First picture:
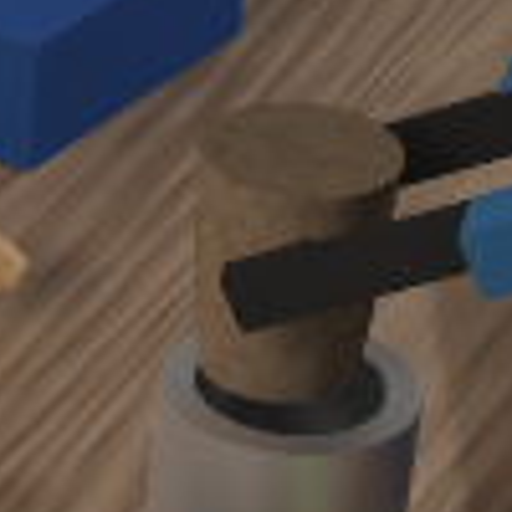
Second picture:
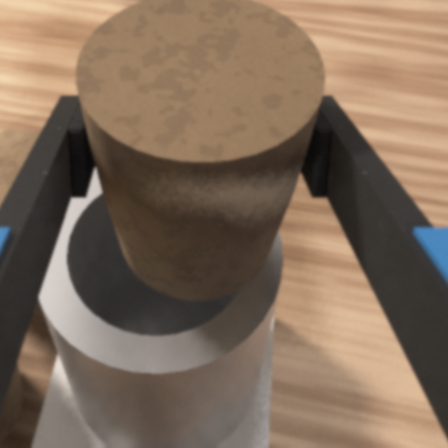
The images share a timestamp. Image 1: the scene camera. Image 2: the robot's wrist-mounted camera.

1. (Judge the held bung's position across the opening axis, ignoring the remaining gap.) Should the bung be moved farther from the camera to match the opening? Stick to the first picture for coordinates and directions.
No
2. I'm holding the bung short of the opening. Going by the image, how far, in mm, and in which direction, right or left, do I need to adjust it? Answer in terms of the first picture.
2.7 mm, right
